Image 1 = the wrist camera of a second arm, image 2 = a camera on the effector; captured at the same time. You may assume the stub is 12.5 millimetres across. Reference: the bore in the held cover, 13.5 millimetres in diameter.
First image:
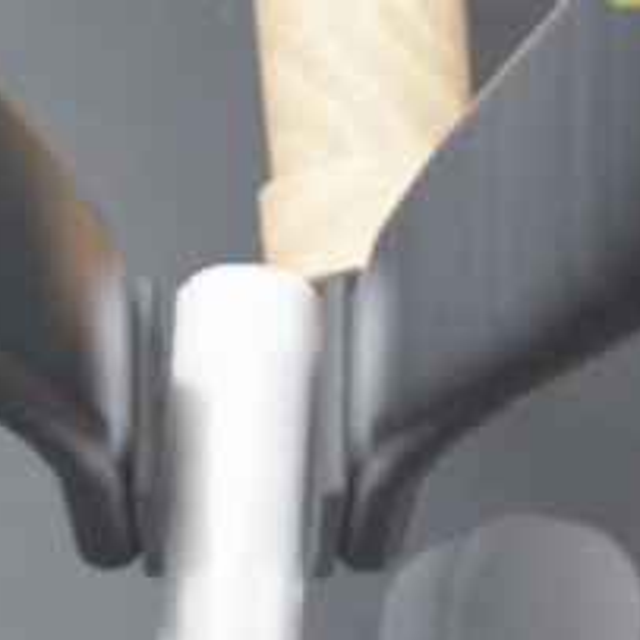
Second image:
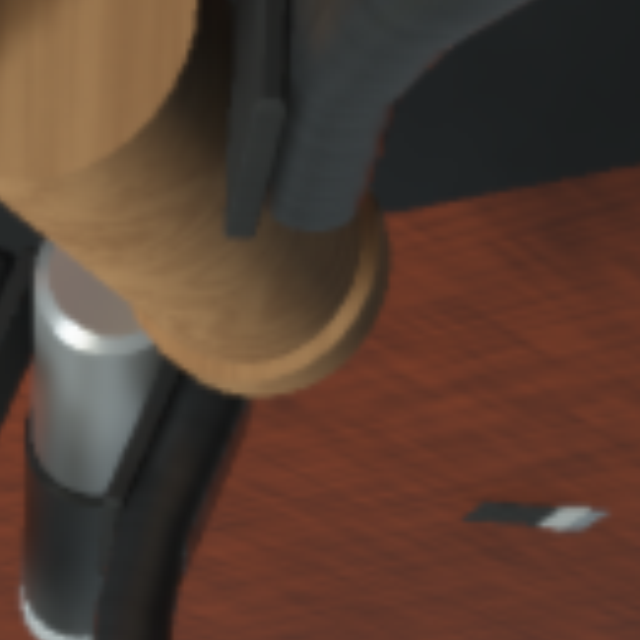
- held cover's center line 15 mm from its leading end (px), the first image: [366, 83]

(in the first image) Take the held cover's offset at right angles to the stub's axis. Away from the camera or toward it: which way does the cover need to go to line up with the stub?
toward

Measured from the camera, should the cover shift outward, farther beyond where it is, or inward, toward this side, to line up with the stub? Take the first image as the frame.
Inward
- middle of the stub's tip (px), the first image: [251, 290]

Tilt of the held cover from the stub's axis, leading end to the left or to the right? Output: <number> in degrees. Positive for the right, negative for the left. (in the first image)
11

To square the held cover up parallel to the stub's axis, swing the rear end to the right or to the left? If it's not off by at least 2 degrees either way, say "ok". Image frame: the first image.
right

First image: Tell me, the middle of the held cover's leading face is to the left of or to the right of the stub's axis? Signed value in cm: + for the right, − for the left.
1.12

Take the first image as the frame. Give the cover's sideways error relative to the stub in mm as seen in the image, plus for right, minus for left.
+11.2 mm
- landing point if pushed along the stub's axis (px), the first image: [379, 316]
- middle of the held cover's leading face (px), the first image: [382, 280]
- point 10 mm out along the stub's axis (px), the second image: [117, 230]
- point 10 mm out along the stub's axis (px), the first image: [259, 165]
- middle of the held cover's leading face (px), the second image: [265, 268]
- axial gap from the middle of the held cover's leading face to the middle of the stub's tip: 0.30 cm
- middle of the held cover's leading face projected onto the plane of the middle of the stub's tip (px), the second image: [262, 281]
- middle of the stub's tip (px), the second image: [112, 274]
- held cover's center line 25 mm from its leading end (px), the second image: [205, 201]

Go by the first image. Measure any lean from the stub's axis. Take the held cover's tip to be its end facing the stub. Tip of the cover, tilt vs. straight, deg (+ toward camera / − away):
-14°
